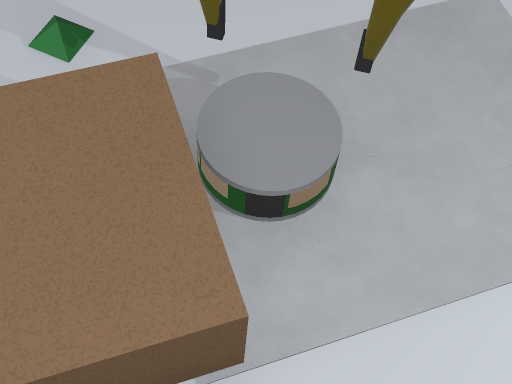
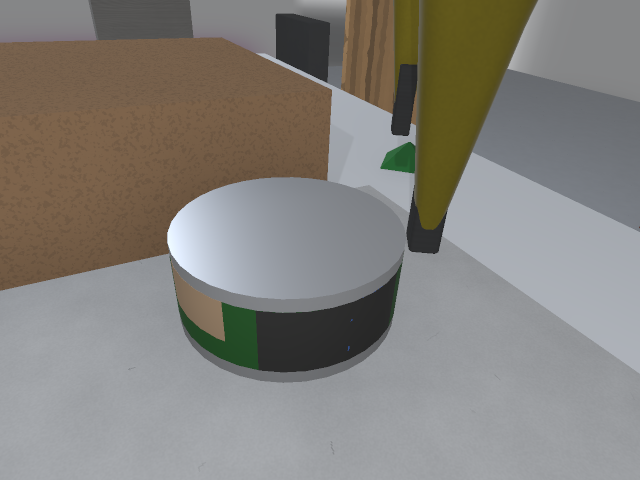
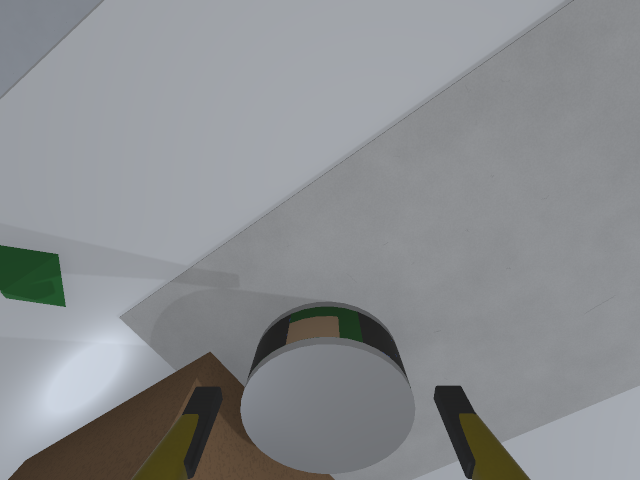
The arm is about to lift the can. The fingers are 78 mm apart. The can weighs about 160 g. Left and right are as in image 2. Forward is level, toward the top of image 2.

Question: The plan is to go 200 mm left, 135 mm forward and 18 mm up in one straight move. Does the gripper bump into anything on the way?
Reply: Yes.
